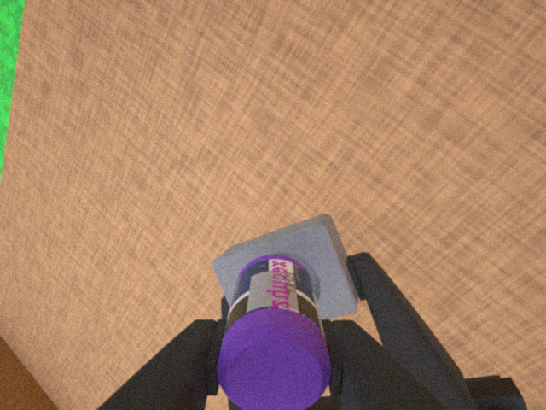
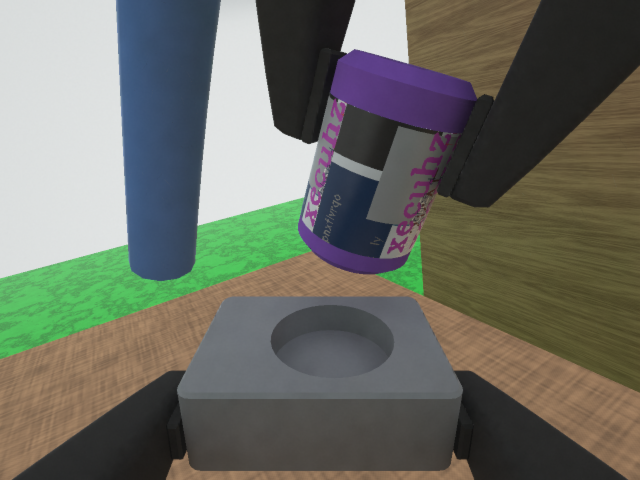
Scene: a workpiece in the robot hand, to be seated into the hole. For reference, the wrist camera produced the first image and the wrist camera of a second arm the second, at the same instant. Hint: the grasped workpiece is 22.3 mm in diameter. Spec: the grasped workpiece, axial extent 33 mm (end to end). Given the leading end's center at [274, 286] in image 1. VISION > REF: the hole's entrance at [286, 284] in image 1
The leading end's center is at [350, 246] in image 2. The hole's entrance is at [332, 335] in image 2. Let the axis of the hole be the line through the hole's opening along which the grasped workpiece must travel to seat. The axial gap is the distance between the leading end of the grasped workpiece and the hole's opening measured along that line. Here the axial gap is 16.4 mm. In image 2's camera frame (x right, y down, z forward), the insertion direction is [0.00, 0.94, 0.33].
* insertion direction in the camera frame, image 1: [0.30, -0.20, 0.93]
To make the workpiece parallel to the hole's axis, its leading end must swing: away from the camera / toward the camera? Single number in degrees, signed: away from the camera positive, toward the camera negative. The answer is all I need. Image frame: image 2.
-10
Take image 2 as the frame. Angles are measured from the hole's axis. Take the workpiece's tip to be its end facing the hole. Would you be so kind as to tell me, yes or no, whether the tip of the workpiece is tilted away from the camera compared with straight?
Yes
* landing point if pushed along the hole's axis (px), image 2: [348, 317]
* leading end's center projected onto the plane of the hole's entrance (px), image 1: [288, 264]
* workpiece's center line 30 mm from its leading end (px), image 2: [403, 89]
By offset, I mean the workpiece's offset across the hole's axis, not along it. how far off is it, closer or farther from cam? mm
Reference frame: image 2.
farther, 6.9 mm
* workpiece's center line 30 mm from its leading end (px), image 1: [273, 366]
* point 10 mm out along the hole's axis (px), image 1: [278, 298]
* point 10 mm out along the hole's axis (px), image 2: [332, 290]
